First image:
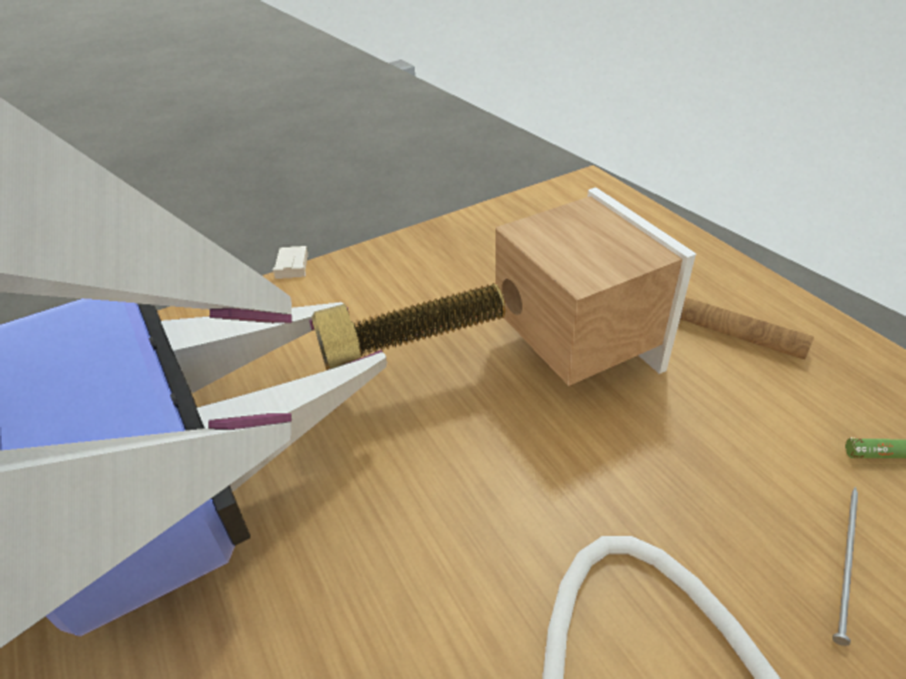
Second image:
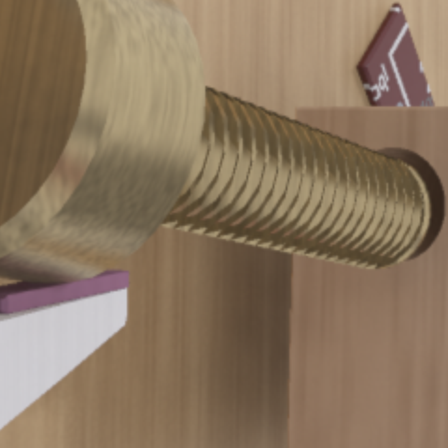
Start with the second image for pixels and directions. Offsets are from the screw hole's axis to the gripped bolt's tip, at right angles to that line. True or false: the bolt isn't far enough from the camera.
True
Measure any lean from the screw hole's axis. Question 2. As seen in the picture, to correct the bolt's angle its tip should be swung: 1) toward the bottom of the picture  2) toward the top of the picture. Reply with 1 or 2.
2
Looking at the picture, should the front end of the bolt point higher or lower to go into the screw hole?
higher
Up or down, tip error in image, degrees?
Down 10°
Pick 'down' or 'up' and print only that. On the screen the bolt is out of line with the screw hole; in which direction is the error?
down
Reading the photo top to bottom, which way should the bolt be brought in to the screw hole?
Toward the top
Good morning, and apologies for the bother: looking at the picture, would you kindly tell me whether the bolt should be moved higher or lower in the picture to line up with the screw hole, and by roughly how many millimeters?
Higher, by 1.1 mm
